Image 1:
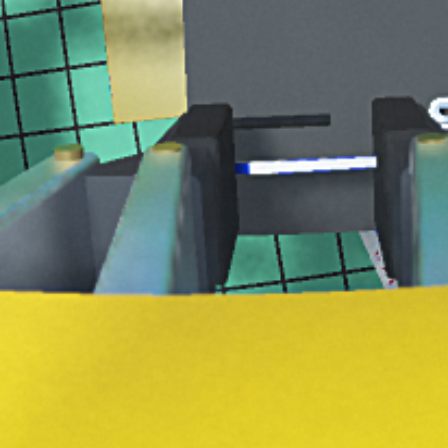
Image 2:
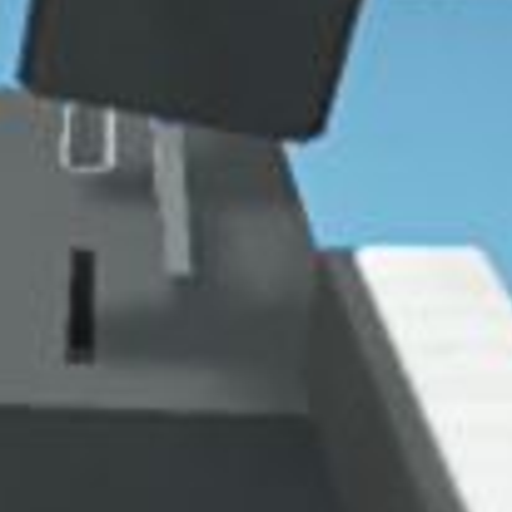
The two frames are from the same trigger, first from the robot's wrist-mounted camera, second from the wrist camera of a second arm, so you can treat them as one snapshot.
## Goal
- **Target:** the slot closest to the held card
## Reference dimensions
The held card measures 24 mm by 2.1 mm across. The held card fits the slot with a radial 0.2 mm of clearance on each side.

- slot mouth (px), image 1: [274, 122]
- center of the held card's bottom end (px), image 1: [275, 165]
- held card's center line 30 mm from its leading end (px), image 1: [311, 165]
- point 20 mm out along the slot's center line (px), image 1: [268, 129]
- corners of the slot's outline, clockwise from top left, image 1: [219, 118], [329, 114], [330, 125], [220, 130]
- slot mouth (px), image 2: [81, 300]
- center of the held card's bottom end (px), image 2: [174, 252]
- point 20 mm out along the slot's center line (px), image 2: [85, 115]
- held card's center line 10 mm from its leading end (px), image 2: [167, 152]
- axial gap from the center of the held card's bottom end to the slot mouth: 5.7 mm
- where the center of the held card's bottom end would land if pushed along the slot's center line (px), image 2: [171, 303]
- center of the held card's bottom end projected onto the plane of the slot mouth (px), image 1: [277, 162]
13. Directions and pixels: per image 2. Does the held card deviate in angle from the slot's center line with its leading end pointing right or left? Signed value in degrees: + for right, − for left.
6
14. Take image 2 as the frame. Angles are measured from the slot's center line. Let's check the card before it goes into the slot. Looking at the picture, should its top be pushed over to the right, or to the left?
Right
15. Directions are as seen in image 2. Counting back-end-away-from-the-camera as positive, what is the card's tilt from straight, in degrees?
17 degrees
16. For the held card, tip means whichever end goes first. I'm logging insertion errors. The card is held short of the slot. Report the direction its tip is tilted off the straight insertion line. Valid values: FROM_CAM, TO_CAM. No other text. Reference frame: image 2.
TO_CAM
